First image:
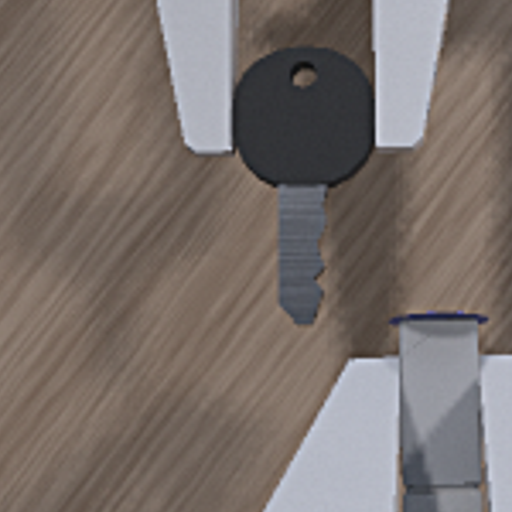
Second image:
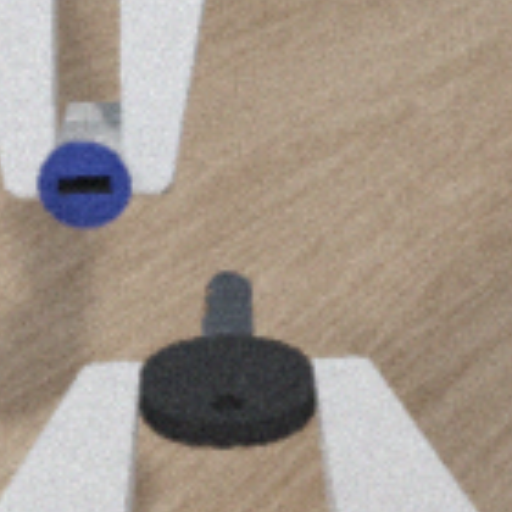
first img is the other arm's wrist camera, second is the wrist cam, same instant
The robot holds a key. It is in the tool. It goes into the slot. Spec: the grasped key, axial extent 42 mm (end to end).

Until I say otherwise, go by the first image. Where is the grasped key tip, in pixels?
(305, 324)
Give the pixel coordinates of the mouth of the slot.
(438, 321)
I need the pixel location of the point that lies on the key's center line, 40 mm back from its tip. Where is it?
(304, 64)
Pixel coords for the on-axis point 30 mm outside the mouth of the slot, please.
(433, 106)
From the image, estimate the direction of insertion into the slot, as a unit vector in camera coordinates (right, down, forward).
[0.02, 0.98, -0.19]
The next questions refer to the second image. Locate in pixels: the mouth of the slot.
(84, 185)
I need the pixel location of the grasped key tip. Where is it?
(224, 279)
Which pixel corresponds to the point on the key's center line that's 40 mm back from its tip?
(228, 426)
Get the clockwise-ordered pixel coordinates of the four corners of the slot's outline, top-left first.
(56, 176), (111, 175), (112, 193), (57, 195)
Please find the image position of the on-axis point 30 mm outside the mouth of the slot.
(62, 275)
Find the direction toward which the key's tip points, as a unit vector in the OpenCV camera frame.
[0.00, -0.41, 0.91]
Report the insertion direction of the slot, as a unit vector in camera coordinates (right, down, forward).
[0.00, -0.41, 0.91]
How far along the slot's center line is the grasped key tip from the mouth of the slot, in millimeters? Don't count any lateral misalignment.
2.1 mm
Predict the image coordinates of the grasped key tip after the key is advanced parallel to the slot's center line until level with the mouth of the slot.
(224, 273)
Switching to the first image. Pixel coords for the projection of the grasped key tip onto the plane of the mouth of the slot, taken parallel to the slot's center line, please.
(305, 339)
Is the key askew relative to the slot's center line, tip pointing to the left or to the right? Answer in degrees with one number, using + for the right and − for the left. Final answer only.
0
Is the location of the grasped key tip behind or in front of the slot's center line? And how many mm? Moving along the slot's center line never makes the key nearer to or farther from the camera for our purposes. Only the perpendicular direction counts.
Behind, 15.6 mm
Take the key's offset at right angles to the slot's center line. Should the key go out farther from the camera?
No
